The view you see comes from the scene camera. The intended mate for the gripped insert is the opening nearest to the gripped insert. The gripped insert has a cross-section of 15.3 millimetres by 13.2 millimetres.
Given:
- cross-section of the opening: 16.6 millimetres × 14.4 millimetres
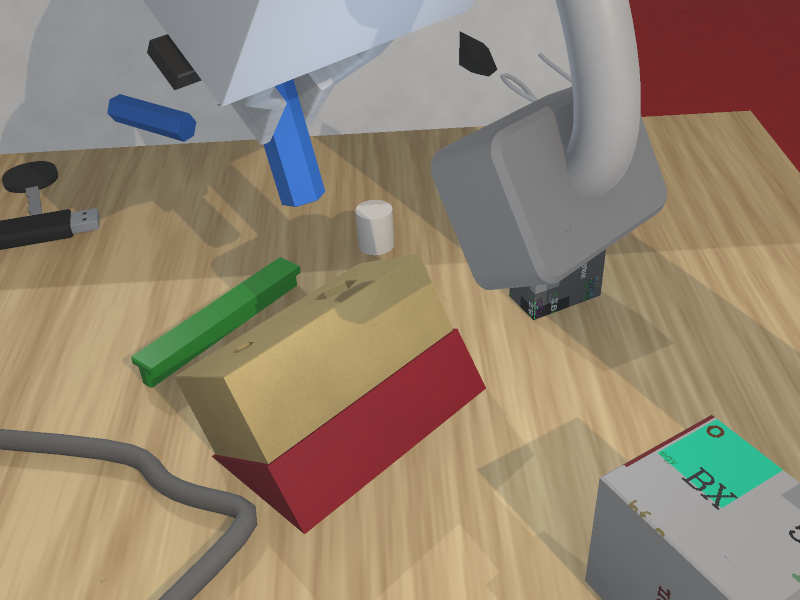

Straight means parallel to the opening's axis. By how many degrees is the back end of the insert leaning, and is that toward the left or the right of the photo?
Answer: 8°, toward the right.
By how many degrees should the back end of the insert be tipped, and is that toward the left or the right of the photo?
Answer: 8°, toward the left.
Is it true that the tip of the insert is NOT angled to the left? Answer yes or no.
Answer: no
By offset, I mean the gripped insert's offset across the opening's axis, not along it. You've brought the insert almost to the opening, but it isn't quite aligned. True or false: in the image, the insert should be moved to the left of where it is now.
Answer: True
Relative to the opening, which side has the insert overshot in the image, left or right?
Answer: Right
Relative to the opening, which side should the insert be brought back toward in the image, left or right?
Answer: Left
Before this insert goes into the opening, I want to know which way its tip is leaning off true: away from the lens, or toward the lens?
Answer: Away from the lens
